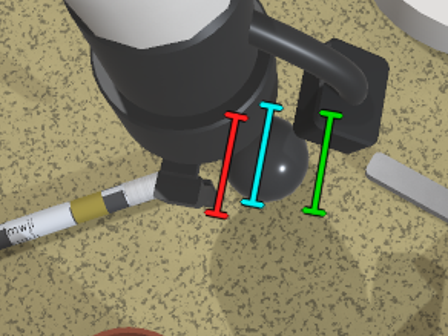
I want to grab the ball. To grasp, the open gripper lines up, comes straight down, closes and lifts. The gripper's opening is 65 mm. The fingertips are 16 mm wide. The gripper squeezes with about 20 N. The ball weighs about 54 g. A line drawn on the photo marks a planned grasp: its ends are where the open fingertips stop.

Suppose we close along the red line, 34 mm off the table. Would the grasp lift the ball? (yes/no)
no
